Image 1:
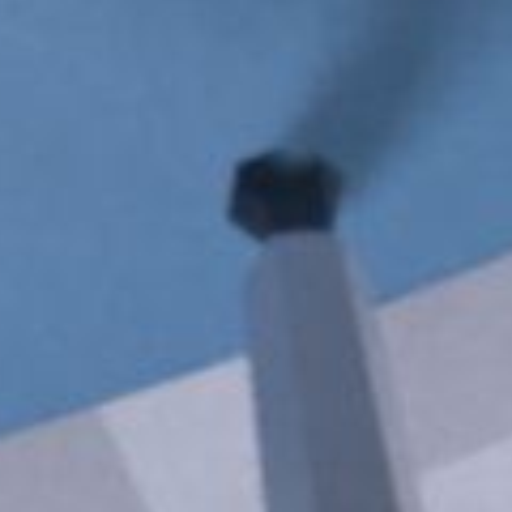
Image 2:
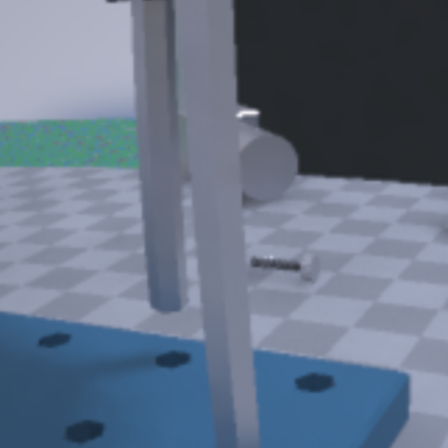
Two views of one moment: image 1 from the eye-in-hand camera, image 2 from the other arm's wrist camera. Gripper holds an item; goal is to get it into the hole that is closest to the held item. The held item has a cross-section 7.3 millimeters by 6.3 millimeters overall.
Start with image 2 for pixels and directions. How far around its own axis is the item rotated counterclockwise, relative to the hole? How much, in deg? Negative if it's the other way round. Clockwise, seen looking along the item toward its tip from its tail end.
-22
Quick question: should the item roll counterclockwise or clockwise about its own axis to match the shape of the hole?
Counterclockwise
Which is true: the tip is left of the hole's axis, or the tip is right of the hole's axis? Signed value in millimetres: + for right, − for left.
+1
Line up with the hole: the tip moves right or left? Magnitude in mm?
Left, 1 mm
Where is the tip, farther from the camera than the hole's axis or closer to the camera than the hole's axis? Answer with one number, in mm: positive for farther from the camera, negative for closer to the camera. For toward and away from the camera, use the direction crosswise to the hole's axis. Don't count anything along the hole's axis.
+1
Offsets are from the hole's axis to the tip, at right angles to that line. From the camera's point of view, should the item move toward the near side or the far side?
Toward the near side.
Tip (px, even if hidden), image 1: (303, 278)
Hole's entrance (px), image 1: (285, 197)
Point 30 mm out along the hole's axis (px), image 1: (330, 430)
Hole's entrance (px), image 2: (172, 359)
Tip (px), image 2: (169, 307)
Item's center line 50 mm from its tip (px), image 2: (153, 31)
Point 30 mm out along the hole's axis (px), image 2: (155, 204)
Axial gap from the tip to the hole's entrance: 10 mm
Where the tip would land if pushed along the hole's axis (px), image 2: (175, 357)
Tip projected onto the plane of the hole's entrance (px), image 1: (290, 210)
